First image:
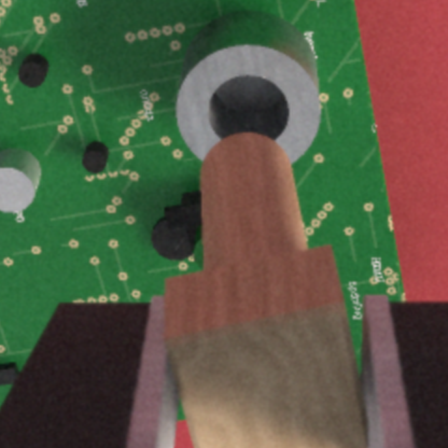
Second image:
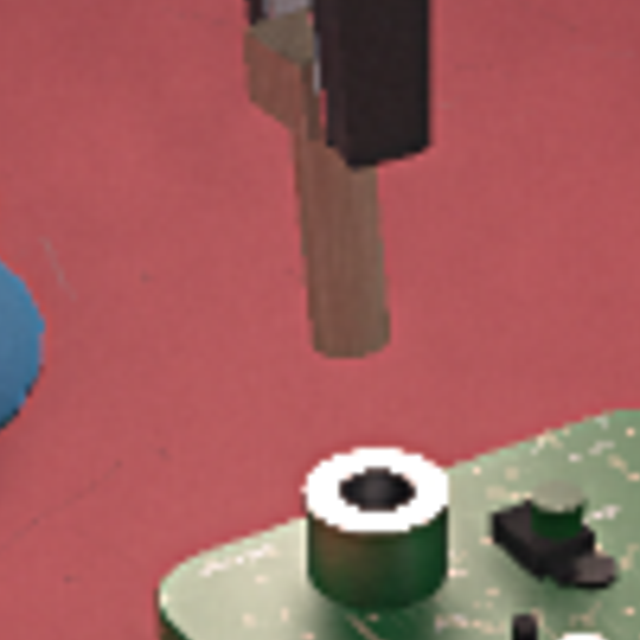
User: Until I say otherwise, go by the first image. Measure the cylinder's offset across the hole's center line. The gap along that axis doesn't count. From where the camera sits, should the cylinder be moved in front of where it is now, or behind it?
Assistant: behind
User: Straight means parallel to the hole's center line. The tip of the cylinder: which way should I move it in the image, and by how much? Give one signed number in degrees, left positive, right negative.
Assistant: -4°
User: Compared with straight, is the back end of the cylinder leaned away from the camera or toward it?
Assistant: Toward the camera
